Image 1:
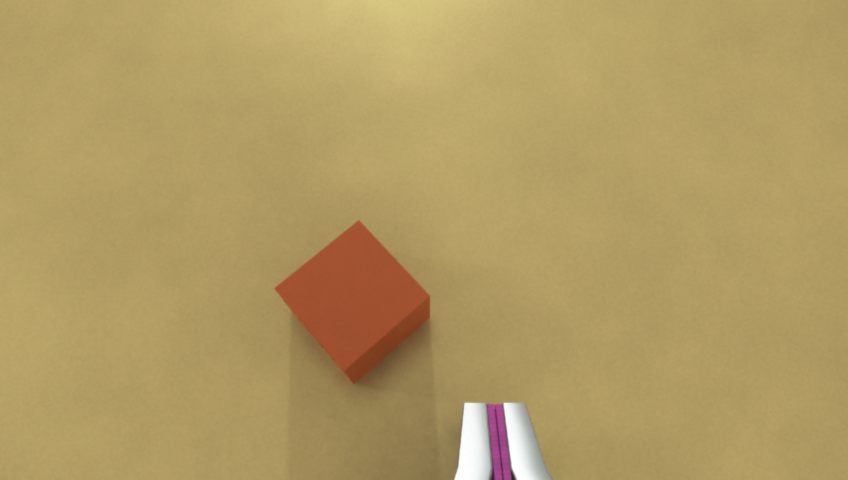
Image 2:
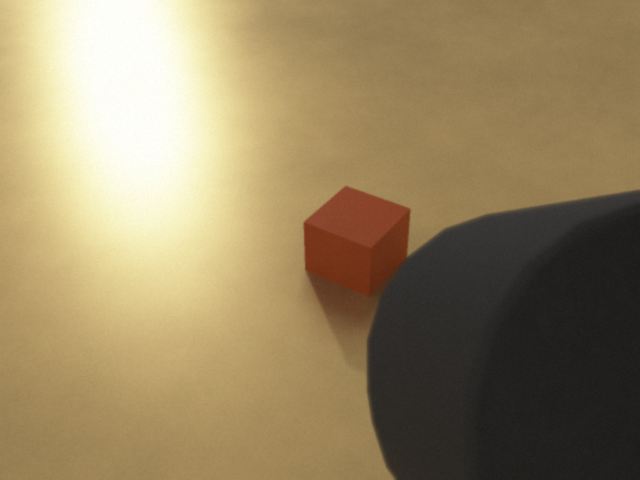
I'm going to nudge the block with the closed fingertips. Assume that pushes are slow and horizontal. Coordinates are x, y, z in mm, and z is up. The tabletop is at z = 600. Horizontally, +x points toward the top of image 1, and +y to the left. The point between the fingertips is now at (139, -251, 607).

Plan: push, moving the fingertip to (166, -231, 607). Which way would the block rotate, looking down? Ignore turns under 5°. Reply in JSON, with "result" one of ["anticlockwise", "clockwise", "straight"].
{"result": "anticlockwise"}

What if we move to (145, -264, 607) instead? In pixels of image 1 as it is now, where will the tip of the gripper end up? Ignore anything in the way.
(548, 401)

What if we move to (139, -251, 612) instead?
(494, 429)

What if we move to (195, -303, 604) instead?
(690, 199)

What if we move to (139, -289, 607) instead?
(667, 431)
